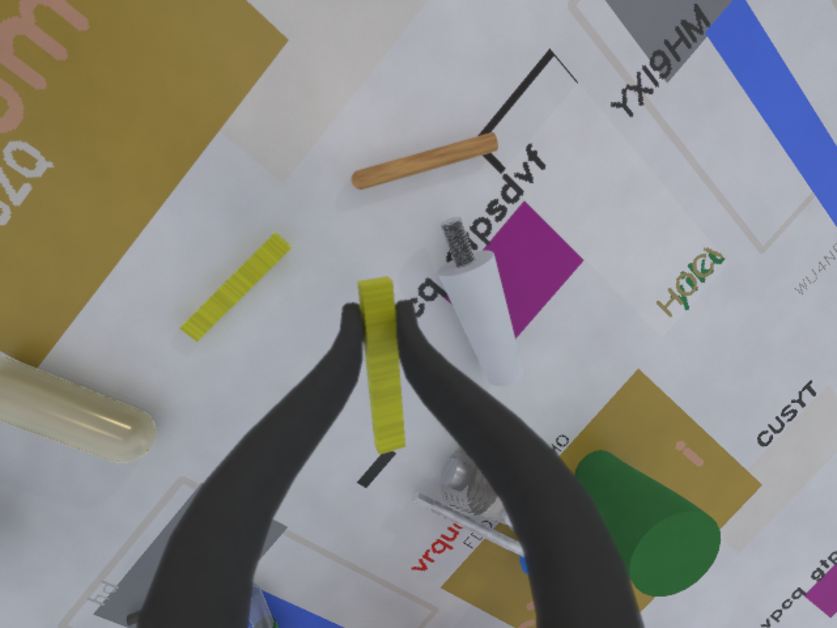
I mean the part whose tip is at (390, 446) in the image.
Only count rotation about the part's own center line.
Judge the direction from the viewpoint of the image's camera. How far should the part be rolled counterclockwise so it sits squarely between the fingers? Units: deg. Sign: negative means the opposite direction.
-15
